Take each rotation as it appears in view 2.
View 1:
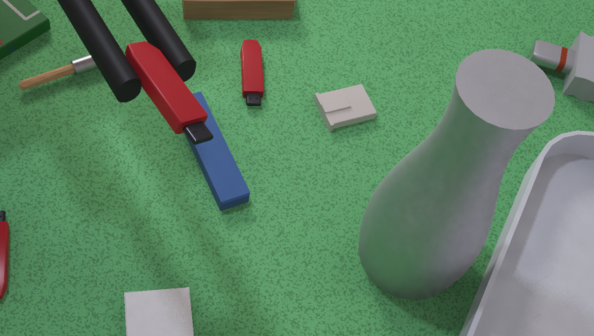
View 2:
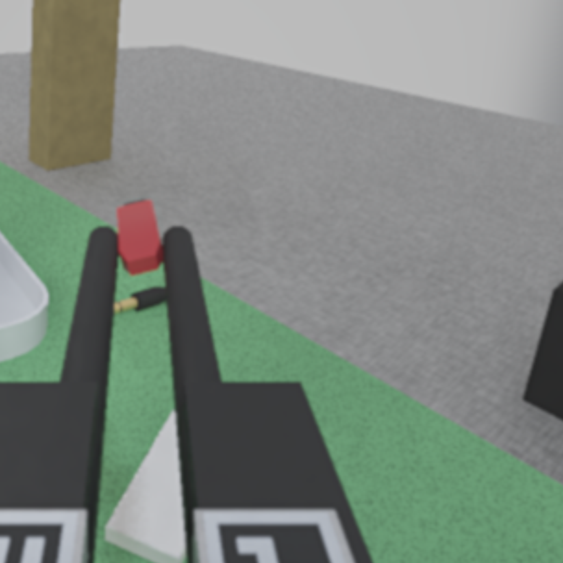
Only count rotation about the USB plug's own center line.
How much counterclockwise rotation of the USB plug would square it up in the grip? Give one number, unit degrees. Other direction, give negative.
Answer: -14

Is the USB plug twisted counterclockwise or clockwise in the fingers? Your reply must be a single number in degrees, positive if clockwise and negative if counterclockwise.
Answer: -14
